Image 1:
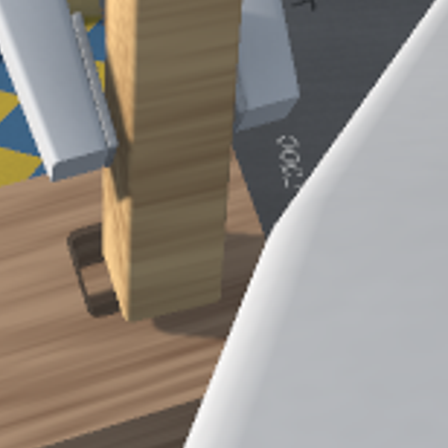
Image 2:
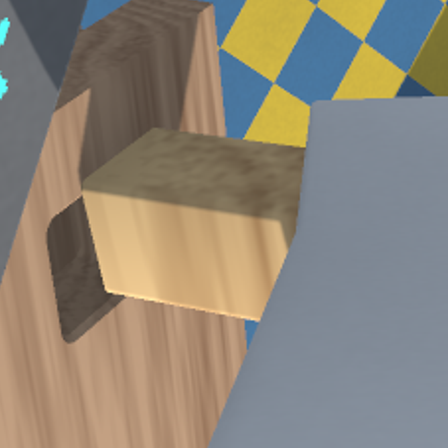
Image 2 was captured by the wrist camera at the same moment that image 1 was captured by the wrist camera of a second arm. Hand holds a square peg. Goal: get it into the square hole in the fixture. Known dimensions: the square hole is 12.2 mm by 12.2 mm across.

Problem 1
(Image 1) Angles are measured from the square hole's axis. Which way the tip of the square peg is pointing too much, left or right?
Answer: It points too much to the left.
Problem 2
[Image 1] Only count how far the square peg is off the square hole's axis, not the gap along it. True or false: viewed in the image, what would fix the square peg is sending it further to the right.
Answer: False
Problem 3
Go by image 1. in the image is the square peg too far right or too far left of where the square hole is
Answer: too far right
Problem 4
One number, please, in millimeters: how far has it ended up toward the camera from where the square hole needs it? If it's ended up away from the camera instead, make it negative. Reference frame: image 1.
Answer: +3 mm
